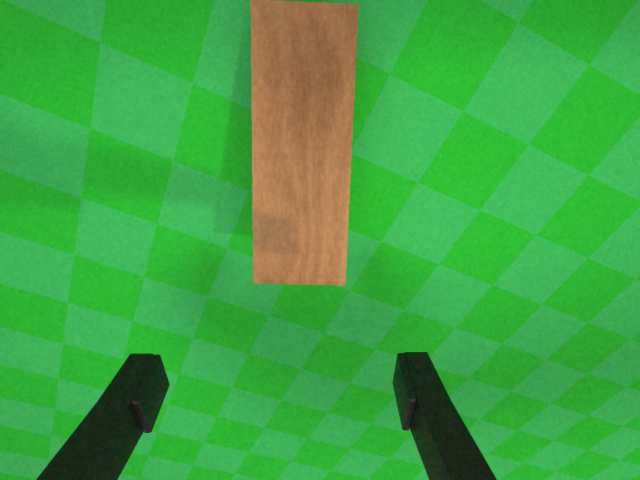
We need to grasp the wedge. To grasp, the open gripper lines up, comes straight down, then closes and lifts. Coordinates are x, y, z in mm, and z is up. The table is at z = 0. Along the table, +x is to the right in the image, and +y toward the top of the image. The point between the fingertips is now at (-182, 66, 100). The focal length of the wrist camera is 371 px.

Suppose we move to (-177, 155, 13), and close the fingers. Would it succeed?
No.

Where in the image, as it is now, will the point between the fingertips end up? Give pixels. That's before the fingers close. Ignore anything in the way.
(300, 17)
